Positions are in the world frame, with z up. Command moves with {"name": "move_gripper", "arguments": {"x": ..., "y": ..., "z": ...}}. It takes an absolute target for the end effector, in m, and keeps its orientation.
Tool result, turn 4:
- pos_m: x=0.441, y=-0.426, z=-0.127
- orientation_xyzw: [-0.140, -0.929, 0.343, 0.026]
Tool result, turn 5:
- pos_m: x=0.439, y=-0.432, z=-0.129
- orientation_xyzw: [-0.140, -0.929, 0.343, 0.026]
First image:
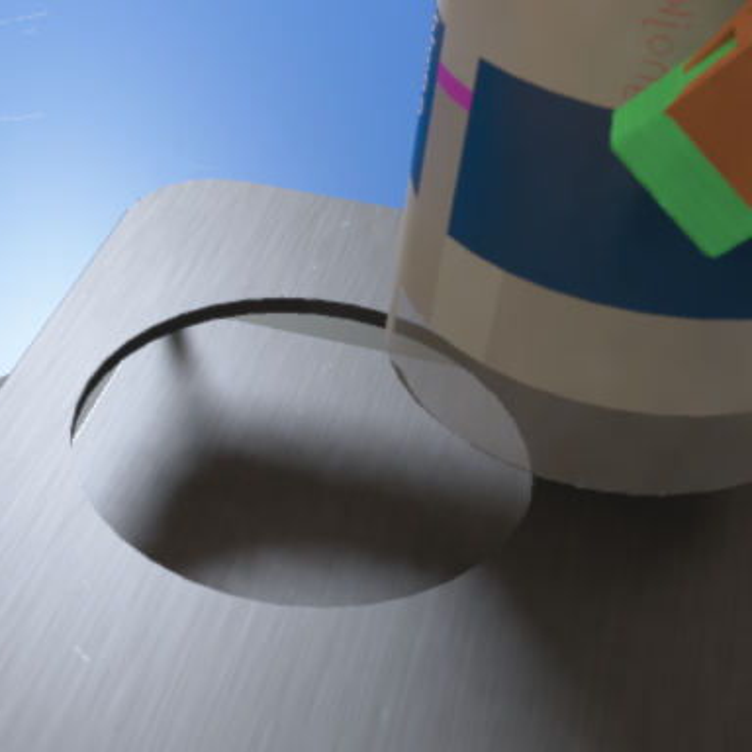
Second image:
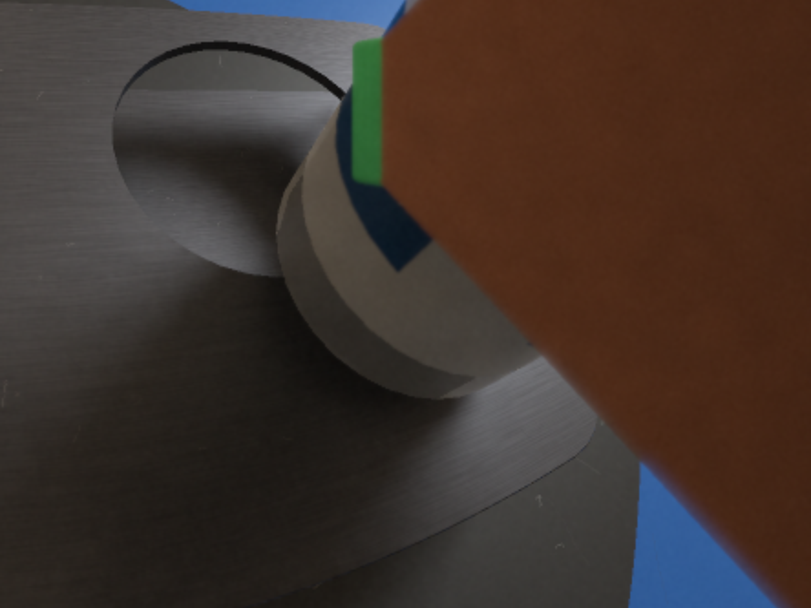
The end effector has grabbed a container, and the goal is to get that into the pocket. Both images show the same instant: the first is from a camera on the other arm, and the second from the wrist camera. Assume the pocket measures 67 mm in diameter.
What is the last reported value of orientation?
[-0.140, -0.929, 0.343, 0.026]

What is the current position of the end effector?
x=0.439, y=-0.432, z=-0.129

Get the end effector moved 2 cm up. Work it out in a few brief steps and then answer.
Now at x=0.439, y=-0.432, z=-0.129
Move by x=0.000, y=0.000, z=0.020
x: 0.439 + 0.000 = 0.439
y: -0.432 + 0.000 = -0.432
z: -0.129 + 0.020 = -0.109
Answer: {"name": "move_gripper", "arguments": {"x": 0.439, "y": -0.432, "z": -0.109}}

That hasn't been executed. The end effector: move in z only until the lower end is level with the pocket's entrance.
{"name": "move_gripper", "arguments": {"x": 0.439, "y": -0.432, "z": -0.137}}

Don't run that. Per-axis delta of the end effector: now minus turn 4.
x=-0.002, y=-0.006, z=-0.002
